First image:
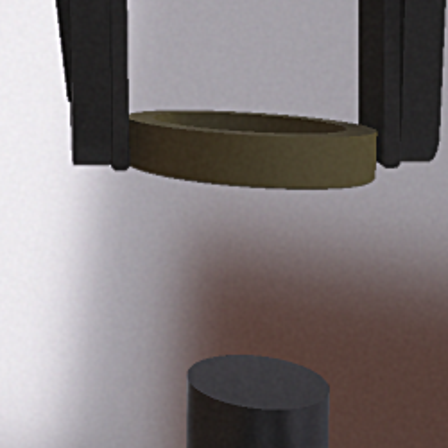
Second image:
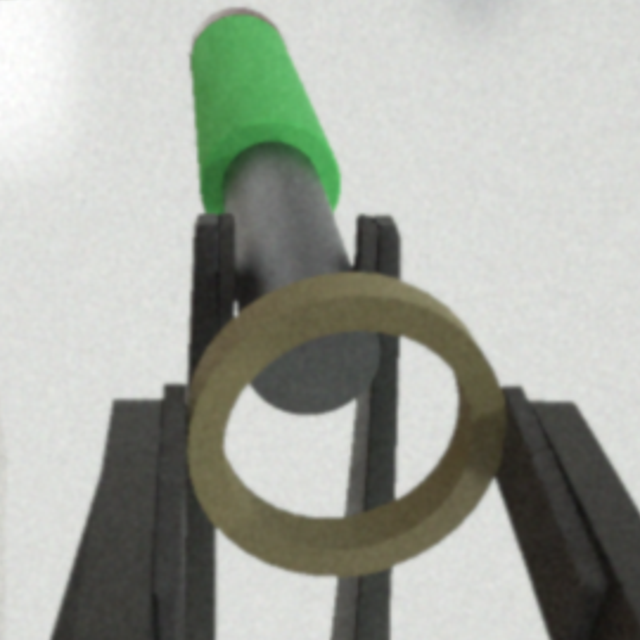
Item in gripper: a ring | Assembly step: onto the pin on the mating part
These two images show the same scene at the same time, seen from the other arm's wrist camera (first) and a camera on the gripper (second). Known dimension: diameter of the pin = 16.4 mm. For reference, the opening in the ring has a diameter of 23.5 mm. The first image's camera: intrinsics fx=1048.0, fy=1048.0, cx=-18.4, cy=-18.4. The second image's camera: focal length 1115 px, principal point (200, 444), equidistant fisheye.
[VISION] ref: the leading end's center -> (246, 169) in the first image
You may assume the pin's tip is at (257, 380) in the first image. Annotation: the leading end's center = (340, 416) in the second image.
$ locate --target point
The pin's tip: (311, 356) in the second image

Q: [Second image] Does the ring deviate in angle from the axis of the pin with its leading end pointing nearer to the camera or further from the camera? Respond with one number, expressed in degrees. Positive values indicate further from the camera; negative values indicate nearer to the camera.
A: 2
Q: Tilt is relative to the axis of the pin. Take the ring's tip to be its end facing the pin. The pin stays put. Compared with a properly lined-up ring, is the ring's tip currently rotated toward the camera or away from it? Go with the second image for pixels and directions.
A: The tip is rotated 2° away from the camera.
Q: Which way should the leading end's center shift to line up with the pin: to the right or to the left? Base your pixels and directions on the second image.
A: left
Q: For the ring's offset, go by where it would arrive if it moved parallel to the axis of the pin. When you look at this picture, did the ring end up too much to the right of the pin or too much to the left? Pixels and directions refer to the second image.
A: right
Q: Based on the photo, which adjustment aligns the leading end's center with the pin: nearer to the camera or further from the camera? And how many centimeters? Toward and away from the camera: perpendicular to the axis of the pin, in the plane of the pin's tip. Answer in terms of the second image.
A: further, 0.62 cm
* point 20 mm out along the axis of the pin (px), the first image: (258, 213)
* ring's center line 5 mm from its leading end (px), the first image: (247, 129)
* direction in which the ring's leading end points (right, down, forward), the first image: [-0.04, 1.00, -0.03]
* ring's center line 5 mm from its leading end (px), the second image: (349, 442)
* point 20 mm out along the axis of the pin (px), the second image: (332, 448)
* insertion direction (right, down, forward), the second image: [-0.02, -0.54, 0.84]
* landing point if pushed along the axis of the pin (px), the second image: (312, 308)
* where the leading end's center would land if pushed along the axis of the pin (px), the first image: (244, 360)
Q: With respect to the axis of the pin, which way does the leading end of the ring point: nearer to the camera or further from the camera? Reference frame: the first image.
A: nearer
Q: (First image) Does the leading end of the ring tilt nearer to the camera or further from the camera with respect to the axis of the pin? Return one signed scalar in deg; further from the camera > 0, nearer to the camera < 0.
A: -3
